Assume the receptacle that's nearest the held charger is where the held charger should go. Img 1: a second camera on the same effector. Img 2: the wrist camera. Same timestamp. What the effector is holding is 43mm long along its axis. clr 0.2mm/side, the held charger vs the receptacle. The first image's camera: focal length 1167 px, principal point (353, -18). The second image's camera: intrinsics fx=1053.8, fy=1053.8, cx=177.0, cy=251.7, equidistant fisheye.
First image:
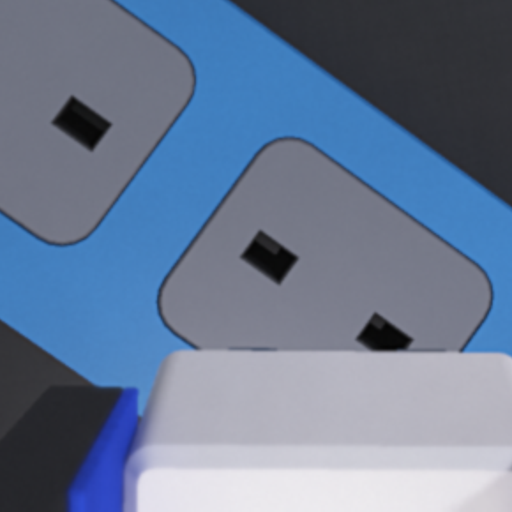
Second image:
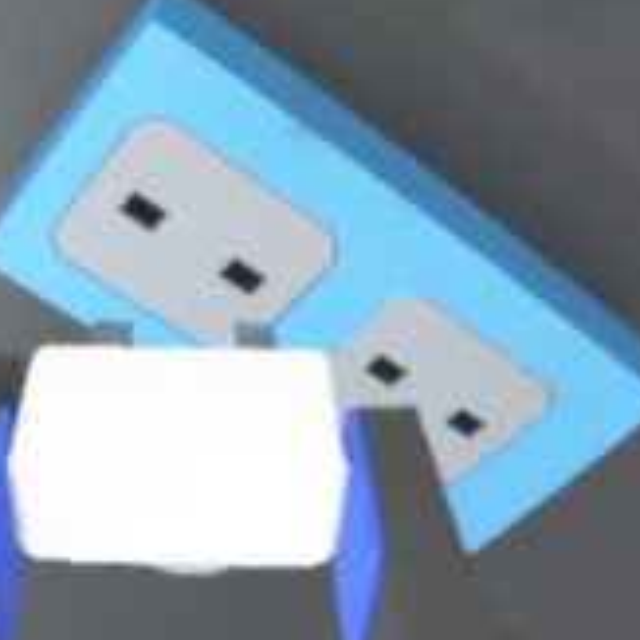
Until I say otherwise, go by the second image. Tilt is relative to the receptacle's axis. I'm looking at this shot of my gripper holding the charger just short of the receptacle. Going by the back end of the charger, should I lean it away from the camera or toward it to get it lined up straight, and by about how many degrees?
Away from the camera, 5°

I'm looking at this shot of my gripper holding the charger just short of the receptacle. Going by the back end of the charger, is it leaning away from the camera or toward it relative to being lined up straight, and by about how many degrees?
Toward the camera, 5°

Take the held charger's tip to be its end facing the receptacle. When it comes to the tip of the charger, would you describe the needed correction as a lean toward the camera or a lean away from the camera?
Toward

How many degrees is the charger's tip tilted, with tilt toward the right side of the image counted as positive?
-3°

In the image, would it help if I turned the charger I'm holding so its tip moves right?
Yes

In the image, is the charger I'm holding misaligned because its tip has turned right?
No

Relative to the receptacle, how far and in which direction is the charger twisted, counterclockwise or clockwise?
It's twisted 36° counterclockwise.

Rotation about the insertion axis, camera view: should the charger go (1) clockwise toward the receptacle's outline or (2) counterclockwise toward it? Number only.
1

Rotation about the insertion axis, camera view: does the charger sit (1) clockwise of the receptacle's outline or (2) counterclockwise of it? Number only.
2

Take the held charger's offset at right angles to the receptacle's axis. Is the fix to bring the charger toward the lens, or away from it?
Away from the lens, 1.0 mm.
